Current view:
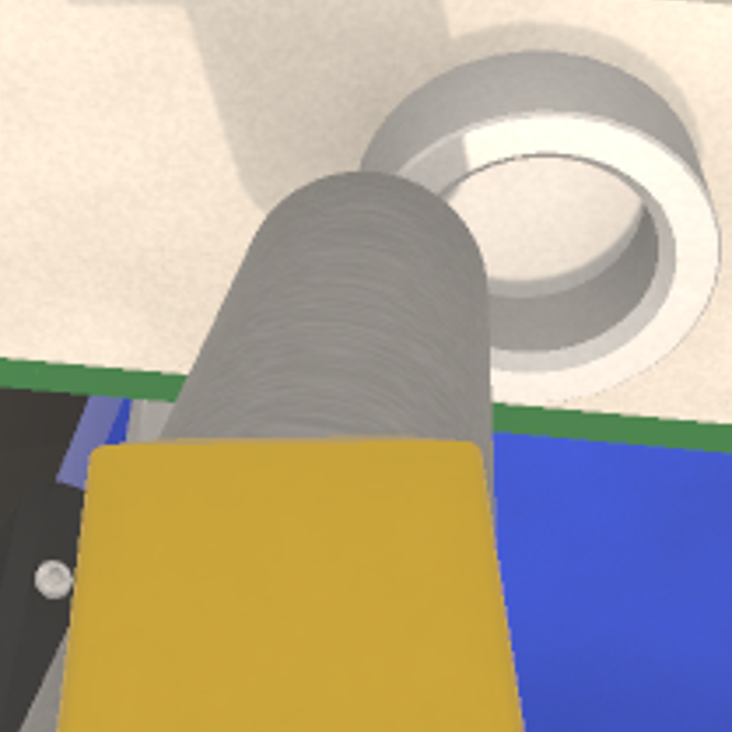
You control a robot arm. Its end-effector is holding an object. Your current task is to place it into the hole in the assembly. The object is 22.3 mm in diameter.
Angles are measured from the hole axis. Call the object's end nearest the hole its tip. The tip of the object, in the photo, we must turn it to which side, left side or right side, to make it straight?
left
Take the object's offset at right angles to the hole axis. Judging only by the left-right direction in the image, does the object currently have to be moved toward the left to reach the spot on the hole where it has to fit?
No
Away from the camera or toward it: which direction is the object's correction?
Away from the camera.
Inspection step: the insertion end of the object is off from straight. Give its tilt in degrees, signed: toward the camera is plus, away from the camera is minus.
-21.4°
